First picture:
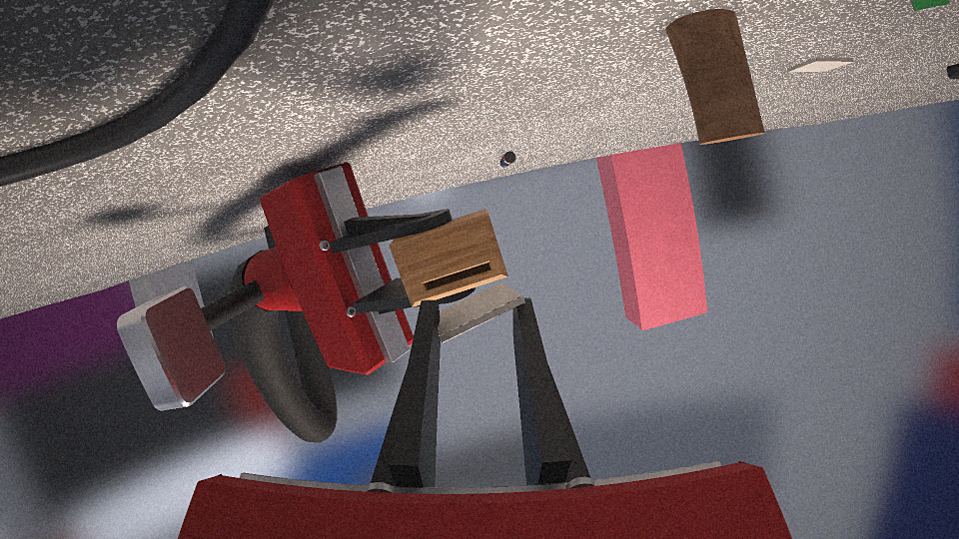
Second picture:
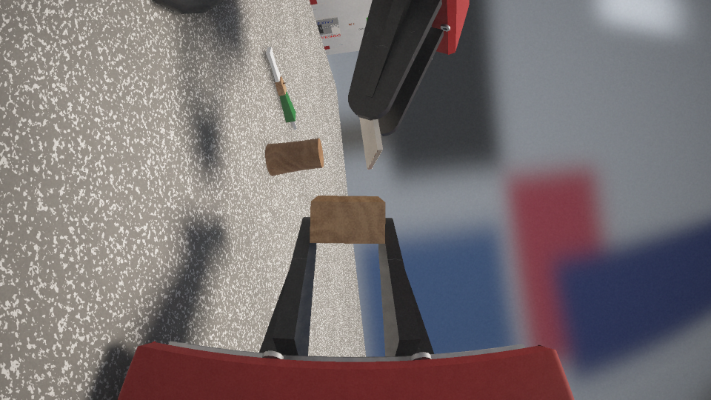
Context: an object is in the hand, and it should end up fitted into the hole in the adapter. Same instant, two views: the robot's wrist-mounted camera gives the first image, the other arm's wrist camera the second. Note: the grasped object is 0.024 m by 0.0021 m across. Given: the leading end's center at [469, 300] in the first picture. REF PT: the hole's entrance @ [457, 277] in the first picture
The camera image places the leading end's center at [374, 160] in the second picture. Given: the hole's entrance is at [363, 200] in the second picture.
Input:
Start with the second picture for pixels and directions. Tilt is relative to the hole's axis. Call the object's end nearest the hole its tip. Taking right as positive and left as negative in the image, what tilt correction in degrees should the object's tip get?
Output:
-8°
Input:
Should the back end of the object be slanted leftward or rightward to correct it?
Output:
It should be slanted rightward.
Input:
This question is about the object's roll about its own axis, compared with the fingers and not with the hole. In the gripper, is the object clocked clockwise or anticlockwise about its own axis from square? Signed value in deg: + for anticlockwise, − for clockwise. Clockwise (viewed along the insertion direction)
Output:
24
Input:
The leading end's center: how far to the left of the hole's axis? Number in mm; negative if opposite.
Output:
-4.3
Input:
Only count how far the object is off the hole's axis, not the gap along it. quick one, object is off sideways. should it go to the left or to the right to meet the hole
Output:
to the left
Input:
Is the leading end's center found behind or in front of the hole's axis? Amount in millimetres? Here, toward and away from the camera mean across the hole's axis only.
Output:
3.0 mm behind
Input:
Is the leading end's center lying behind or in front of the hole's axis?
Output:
behind
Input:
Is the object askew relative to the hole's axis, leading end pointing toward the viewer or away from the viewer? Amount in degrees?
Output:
6° toward
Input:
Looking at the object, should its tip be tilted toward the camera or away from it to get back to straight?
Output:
away
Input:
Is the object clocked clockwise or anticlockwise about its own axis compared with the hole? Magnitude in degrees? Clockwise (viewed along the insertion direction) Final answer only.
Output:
7° anticlockwise
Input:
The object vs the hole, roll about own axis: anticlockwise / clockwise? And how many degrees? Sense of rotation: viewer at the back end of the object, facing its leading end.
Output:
7° anticlockwise
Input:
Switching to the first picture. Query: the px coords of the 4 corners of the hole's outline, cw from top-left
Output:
[423, 283], [488, 262], [491, 270], [426, 291]
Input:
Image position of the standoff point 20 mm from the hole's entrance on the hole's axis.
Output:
[457, 293]
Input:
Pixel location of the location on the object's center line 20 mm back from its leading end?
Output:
[477, 311]
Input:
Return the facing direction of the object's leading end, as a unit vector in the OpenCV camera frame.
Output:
[-0.12, -0.08, 0.99]
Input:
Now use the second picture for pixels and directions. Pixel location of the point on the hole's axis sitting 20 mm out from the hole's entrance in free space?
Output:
[363, 151]
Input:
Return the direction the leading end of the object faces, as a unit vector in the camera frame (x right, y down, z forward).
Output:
[0.13, 0.97, -0.20]
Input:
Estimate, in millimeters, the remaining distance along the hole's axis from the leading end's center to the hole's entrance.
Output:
16.8 mm
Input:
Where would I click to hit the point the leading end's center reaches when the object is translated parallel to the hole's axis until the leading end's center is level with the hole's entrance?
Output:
[374, 201]
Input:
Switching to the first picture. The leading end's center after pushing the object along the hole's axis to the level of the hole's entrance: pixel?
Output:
[468, 286]
